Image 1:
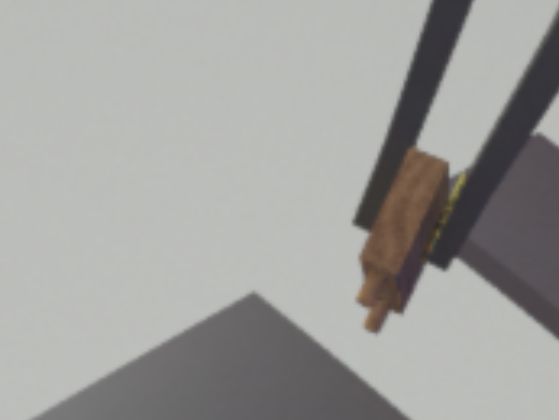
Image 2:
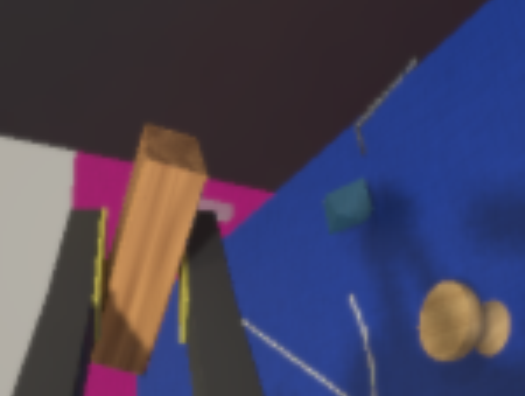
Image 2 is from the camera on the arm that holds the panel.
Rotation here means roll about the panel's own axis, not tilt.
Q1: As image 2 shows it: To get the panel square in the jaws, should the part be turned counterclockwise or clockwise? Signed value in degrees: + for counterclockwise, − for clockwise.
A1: 14.4
